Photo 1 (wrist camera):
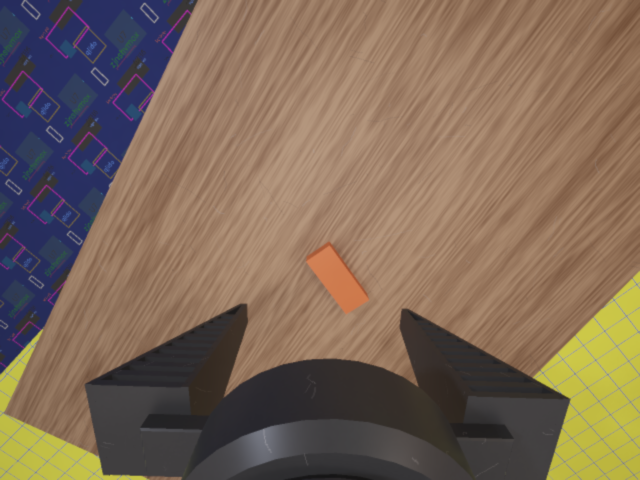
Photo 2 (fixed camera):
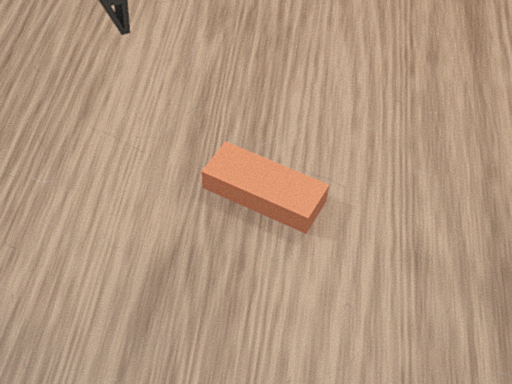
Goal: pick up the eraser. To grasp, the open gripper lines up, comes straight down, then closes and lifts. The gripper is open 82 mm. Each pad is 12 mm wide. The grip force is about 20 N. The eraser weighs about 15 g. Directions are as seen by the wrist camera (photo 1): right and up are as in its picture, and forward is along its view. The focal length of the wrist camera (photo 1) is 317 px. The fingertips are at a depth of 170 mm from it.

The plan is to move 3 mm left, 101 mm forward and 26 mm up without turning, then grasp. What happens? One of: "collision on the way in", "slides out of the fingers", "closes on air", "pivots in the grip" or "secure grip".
secure grip

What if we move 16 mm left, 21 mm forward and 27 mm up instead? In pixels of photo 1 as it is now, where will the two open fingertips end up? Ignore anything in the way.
[228, 259] and [364, 264]

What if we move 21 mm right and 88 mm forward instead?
[298, 288] and [399, 291]
